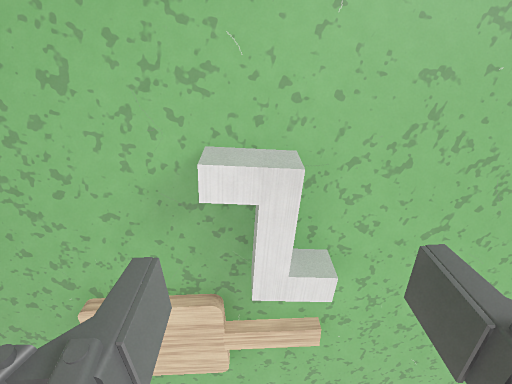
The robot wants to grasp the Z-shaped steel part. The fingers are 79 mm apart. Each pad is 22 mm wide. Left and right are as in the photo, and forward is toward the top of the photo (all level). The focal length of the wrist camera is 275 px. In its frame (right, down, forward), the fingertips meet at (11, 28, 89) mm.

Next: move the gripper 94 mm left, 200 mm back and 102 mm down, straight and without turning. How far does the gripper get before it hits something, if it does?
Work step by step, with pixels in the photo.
Path of the gripper's tip: (288, 277) to (168, 351)
Height above the table: 122 mm to 20 mm
Nothing is in the way.
Answer: All the way

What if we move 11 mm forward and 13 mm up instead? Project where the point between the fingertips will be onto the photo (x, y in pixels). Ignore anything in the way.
(297, 281)

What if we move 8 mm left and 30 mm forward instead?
(264, 197)

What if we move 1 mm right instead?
(291, 278)
